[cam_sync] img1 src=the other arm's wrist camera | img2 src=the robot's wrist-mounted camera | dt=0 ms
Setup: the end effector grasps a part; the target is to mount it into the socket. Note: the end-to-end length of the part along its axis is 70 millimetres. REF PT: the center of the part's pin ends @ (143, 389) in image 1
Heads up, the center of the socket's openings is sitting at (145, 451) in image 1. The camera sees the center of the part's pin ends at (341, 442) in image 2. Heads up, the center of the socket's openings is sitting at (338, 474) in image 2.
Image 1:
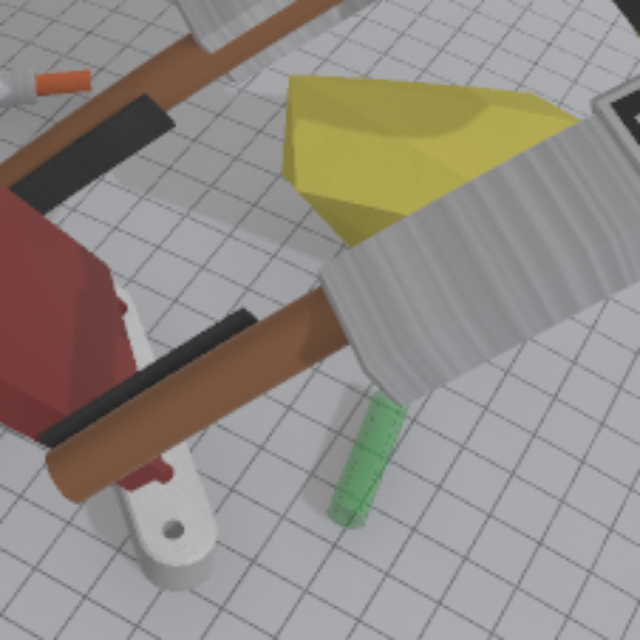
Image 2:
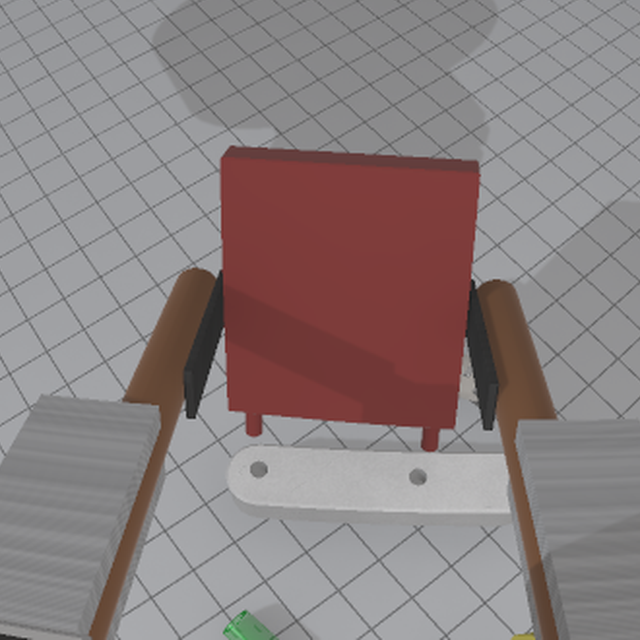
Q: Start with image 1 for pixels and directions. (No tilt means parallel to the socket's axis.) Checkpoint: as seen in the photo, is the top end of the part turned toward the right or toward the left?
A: left

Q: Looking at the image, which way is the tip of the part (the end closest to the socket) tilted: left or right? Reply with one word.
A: right

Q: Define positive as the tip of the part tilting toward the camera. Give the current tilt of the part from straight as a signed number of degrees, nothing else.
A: -9.5

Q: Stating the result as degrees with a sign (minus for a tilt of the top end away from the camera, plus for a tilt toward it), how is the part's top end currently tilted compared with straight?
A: +9.5°

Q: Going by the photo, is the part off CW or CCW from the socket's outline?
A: It's off 4.2° CW.

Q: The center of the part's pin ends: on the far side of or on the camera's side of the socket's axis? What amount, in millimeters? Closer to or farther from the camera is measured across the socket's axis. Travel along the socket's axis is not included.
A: 0 mm

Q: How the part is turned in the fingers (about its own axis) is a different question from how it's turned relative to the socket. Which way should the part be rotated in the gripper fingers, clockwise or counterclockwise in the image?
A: Counterclockwise

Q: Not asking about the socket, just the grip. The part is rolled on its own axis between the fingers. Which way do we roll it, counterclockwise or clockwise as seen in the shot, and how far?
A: Counterclockwise, 4.3°
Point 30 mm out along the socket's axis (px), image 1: (142, 373)
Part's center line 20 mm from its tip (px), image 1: (89, 353)
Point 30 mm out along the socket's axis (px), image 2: (340, 432)
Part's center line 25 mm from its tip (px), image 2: (344, 352)
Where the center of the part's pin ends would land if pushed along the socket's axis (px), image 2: (339, 474)
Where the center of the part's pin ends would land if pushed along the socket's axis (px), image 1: (145, 450)
